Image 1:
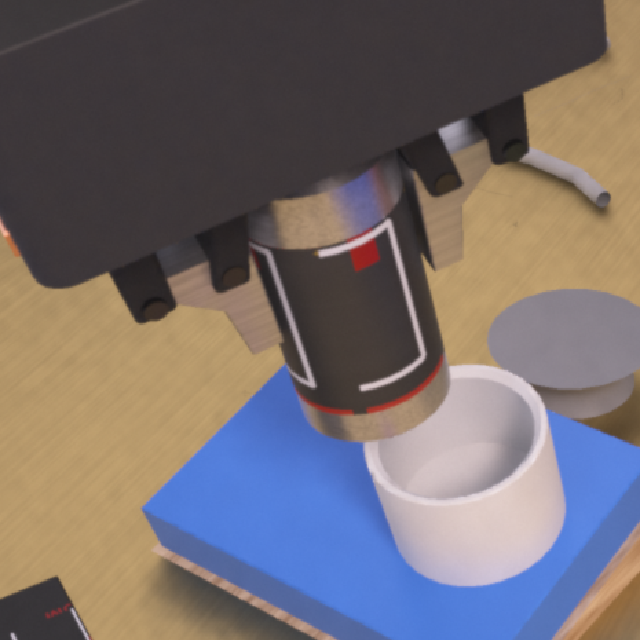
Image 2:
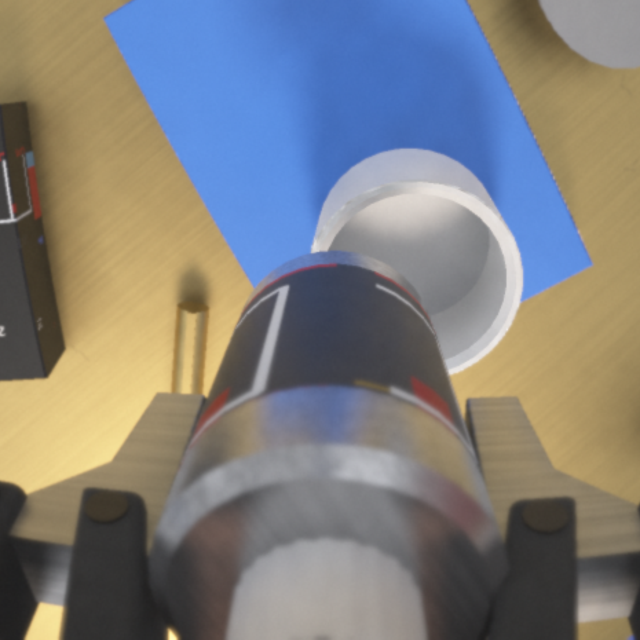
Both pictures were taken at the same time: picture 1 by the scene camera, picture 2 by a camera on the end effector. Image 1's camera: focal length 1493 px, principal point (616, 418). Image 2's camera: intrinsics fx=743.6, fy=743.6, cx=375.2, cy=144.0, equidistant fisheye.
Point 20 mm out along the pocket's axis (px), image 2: (421, 329)
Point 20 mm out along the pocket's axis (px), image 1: (438, 372)

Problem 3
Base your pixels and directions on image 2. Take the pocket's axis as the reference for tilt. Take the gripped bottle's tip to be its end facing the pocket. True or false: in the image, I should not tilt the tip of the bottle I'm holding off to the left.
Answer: True

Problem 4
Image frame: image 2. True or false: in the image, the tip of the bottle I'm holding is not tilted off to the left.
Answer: False
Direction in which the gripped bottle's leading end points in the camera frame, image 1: [0.11, 0.72, 0.69]

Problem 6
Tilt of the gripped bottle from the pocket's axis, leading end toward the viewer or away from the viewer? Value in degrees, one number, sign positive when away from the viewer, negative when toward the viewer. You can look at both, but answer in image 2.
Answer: 4

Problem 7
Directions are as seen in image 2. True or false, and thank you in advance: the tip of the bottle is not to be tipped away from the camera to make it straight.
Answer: True

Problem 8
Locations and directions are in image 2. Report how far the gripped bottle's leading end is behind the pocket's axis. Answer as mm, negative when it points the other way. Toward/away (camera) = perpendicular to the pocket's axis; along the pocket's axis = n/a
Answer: 1
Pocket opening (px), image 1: (455, 431)
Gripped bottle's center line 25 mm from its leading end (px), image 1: (351, 306)
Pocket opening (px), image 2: (415, 286)

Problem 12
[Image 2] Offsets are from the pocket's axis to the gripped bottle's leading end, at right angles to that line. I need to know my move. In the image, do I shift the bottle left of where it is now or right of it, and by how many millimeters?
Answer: Right of it, 14 mm
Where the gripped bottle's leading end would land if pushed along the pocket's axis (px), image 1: (400, 461)
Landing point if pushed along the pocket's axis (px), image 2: (341, 291)
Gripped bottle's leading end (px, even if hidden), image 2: (335, 340)
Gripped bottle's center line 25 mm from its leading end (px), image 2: (333, 408)
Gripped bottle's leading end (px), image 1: (378, 395)
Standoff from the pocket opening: 23 mm

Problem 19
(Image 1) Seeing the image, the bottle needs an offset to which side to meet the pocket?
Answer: The right

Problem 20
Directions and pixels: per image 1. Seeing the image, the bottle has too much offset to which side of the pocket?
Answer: The left
